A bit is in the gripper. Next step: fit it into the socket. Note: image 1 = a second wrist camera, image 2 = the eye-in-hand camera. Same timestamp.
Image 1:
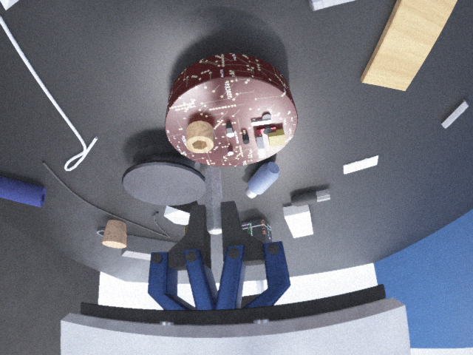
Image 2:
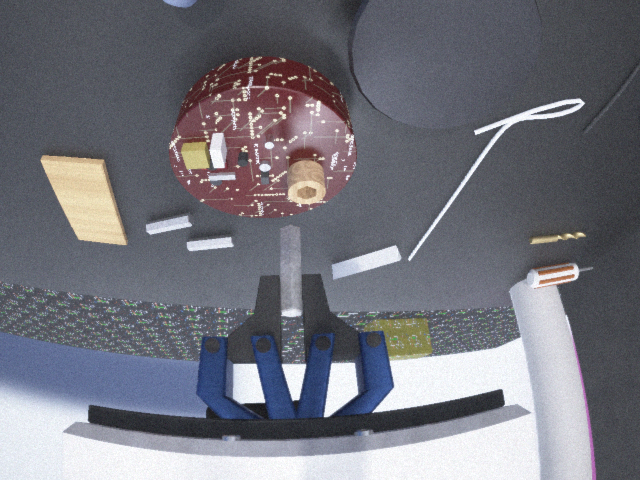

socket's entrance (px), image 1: (199, 145)
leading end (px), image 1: (212, 169)
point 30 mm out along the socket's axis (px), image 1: (199, 195)
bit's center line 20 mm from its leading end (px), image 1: (214, 206)
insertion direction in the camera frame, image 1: [-0.06, -0.85, 0.53]
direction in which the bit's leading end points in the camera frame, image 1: [-0.07, -0.85, 0.53]
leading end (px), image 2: (290, 229)
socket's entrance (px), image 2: (306, 193)
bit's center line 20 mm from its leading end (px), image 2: (291, 280)
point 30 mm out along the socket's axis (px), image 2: (311, 261)
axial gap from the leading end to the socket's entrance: 16.8 mm
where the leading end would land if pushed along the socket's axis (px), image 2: (289, 193)
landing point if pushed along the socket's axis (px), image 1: (212, 142)

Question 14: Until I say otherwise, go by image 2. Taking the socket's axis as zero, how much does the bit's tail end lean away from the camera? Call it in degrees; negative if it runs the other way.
0

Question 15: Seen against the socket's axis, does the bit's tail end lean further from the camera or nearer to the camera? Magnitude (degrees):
0°

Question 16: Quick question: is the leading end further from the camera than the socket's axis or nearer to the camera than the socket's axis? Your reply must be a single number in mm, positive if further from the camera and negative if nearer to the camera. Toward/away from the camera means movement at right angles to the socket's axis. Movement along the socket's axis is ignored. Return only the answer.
-0.1

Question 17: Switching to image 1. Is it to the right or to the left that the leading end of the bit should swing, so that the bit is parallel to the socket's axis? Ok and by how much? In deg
1° right

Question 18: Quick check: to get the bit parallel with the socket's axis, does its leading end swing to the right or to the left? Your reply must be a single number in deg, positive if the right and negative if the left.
1
